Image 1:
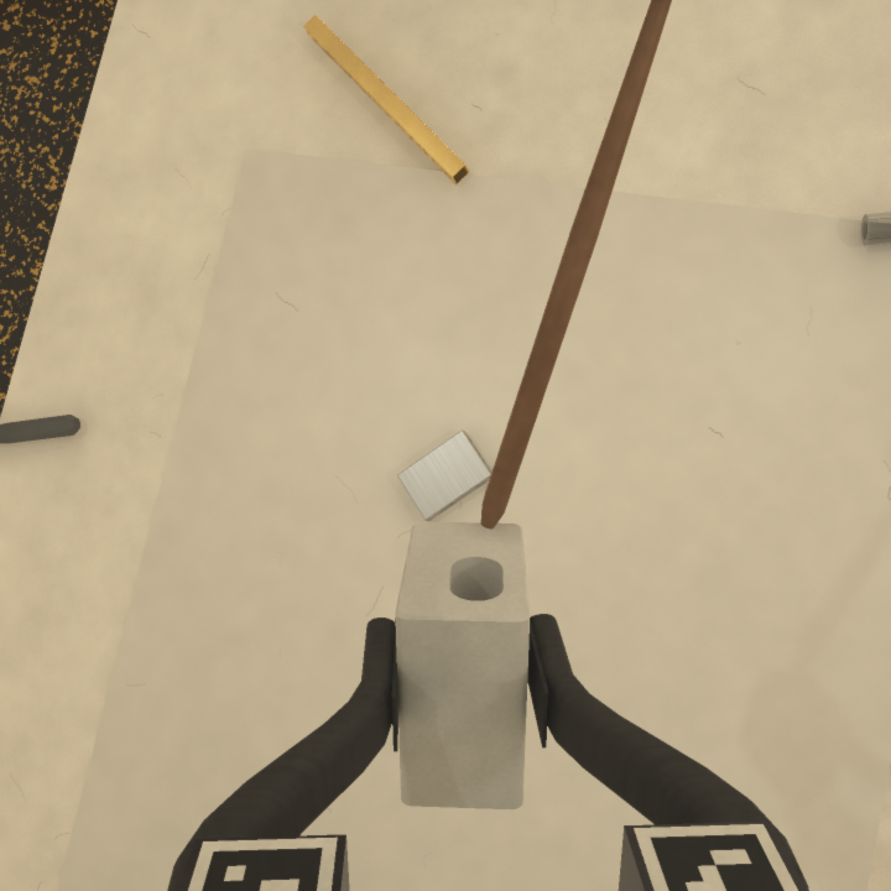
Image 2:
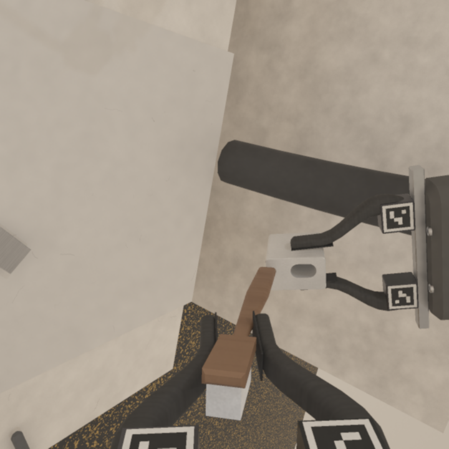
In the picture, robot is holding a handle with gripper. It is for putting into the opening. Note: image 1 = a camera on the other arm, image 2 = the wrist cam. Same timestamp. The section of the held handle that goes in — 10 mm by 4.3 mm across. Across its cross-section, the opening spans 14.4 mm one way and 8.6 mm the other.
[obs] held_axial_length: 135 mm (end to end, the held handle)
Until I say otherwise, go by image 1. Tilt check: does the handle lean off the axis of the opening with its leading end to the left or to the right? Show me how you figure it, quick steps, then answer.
Leading end at (488, 521)
50 mm back along its center line: (575, 258)
If it were straight, that would be at (492, 247)
The difference has a component of 83.6 px to the right
At about 6.08 px/mm, that's 83.6 / 6.08 = 13.7 mm
Its tail end leans asin(13.7 / 50) = 16° that way, so its leading end points to the left
=> Left

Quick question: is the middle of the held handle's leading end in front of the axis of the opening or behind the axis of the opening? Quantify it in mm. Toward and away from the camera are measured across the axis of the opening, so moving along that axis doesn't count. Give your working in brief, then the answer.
Image 1: leading end at (488, 521), opening at (476, 577)
Image 2: leading end at (267, 269), opening at (303, 270)
Let g be the gap along the axis, d the offset away from image 1's camera, and s the offset to the right in image 1
s ≈ 1.9 mm
In image 1 it looks 10.3 mm out along the axis: 0.87 g + 0.5 d = 10.3
In image 2 it looks -19.9 mm across the axis (right is positive): -1.0 d + 0.01 s = -19.9
Solving: g = 0.4 mm, d = 19.9 mm
=> Behind, 19.9 mm

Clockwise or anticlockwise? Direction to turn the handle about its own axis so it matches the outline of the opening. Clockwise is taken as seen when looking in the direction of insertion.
Anticlockwise
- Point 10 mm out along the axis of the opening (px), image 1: (477, 522)
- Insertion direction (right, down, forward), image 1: [0.00, 0.94, 0.35]
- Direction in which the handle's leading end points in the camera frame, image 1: [-0.27, 0.90, 0.34]
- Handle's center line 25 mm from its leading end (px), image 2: (263, 279)
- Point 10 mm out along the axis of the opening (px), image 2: (303, 279)
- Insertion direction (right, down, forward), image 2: [0.15, -0.36, 0.92]
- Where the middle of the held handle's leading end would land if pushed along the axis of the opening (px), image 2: (267, 268)
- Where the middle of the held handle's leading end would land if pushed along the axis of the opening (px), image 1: (488, 524)

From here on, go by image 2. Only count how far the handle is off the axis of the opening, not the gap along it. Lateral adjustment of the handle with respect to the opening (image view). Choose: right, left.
Right

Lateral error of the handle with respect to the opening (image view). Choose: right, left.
Left
